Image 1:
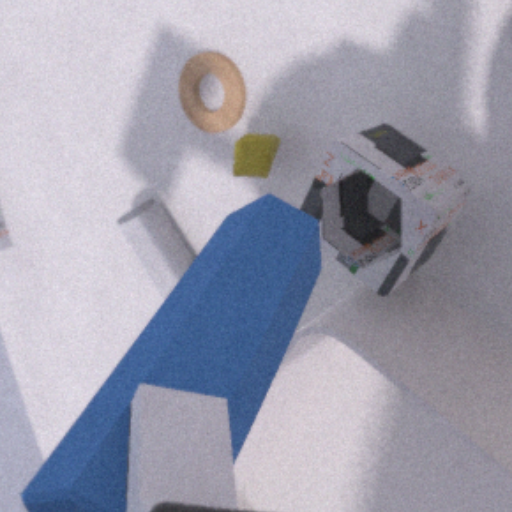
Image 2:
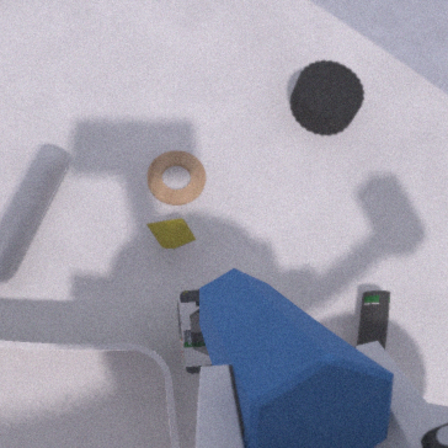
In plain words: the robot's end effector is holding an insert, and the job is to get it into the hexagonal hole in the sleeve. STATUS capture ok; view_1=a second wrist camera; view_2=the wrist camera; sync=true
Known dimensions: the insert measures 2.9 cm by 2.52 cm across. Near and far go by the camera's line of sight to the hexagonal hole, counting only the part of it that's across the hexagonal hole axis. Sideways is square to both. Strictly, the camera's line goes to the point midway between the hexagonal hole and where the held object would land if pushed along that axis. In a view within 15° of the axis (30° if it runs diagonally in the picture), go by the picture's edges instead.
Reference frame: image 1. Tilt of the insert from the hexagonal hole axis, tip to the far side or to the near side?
far side

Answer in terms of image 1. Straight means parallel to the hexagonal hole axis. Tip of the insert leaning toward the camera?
No

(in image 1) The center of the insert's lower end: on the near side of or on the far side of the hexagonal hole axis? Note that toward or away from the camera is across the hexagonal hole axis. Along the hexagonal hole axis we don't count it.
far side

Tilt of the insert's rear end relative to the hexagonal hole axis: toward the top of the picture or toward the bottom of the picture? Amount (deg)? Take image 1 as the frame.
down, 19°

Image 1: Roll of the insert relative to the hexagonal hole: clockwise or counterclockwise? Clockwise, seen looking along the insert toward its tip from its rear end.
clockwise

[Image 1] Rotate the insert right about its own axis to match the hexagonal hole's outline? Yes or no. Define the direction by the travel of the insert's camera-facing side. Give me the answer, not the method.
no
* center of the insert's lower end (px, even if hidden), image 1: (275, 239)
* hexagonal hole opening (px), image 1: (360, 219)
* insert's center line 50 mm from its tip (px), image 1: (206, 360)
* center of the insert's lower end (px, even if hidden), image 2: (233, 303)
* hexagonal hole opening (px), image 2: (223, 328)
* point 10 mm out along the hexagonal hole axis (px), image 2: (226, 327)
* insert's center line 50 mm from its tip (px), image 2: (263, 345)
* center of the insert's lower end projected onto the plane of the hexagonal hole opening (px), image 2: (221, 312)
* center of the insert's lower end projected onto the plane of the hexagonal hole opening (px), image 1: (341, 205)
